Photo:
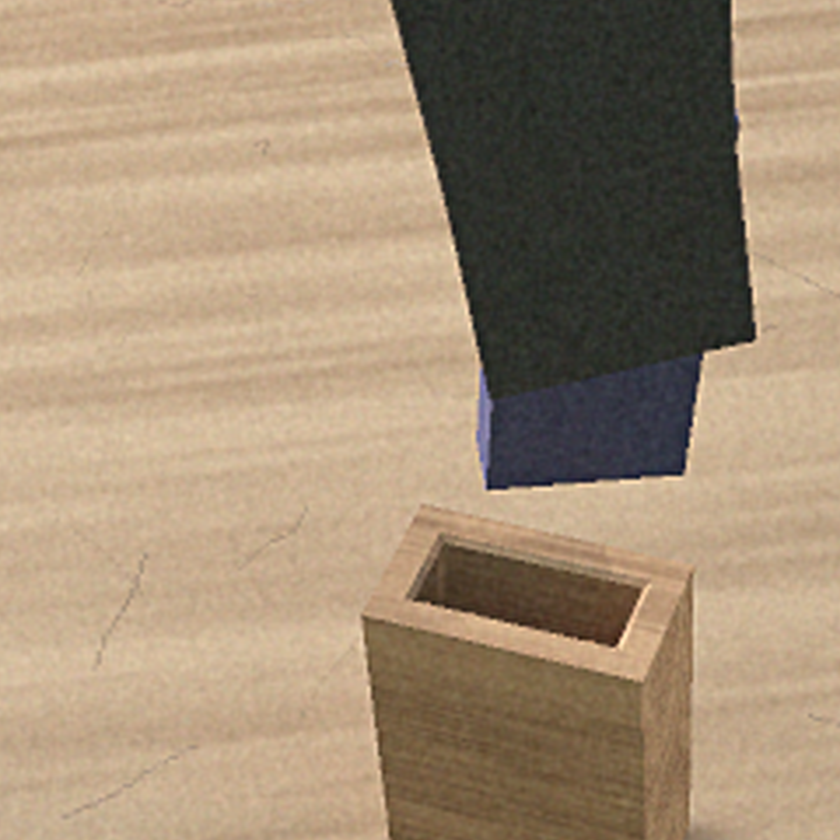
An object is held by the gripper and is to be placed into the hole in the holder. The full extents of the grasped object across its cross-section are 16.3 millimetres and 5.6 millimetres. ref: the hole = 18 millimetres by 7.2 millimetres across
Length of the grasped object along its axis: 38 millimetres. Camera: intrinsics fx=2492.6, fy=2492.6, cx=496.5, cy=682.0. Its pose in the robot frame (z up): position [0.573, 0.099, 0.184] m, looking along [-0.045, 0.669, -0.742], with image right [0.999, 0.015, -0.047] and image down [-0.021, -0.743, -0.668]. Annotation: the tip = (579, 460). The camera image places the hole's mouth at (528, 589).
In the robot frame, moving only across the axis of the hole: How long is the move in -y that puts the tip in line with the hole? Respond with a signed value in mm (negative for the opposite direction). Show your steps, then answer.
Move right ≈ -4.7 mm, along [1.00, 0.03, 0.00]
Move away from the camera ≈ -4.6 mm, along [-0.03, 1.00, 0.00]
y: -4.7 × 0.03 + -4.6 × 1.0 = -4.7 mm
Answer: 4.7
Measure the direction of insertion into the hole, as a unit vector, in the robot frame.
[0.00, 0.00, -1.00]
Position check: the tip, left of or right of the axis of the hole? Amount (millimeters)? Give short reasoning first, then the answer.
Tip at (579, 460), hole at (528, 589)
Gap along the axis ≈ 10.2 mm
Pushed straight in, it lands at (582, 548)
Its miss has a component of 55.9 px right
Scale that way ≈ 11.9 px/mm
Offset = 55.9 / 11.9 = 4.7 mm
Answer: 4.7 mm right
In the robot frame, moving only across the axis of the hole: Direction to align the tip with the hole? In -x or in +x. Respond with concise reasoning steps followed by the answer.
Move right ≈ -4.7 mm, along [1.00, 0.03, 0.00]
Move away from the camera ≈ -4.6 mm, along [-0.03, 1.00, 0.00]
x: -4.7 × 1.0 + -4.6 × -0.03 = -4.6 mm
Answer: -x
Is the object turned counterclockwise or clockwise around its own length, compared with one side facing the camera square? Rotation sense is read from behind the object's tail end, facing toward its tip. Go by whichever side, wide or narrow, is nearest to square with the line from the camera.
counterclockwise
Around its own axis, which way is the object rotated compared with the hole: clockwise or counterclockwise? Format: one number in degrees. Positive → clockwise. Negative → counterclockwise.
-28
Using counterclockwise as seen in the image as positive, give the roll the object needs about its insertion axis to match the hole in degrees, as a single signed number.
-28
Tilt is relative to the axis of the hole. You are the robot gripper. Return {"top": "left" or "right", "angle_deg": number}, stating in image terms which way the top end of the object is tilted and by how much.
{"top": "right", "angle_deg": 5}
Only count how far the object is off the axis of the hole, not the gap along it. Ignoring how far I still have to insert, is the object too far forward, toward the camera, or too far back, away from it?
It's too far back.
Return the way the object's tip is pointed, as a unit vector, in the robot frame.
[-0.09, 0.10, -0.99]
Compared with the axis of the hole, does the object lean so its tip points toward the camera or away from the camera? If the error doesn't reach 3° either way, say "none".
away
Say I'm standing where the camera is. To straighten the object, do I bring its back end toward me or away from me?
Away
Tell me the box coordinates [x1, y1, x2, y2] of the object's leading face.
[476, 427, 683, 493]
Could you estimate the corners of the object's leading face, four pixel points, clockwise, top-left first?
(476, 442), (671, 427), (683, 478), (485, 493)
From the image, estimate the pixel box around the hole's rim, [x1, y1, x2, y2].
[412, 537, 644, 644]
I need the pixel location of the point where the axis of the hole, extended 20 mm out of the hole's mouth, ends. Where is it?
(518, 410)
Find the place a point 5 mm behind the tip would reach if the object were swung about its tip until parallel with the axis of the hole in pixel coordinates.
(578, 414)
